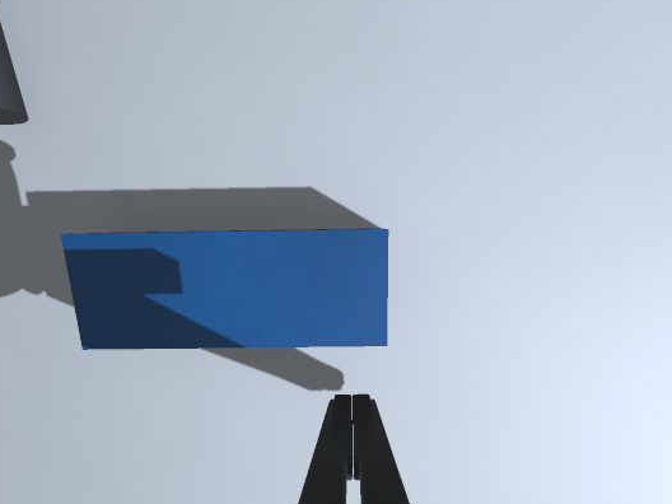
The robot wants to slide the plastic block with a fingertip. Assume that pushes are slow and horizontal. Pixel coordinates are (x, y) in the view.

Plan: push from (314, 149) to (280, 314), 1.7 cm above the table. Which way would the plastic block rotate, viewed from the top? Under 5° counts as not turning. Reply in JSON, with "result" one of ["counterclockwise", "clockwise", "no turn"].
{"result": "clockwise"}
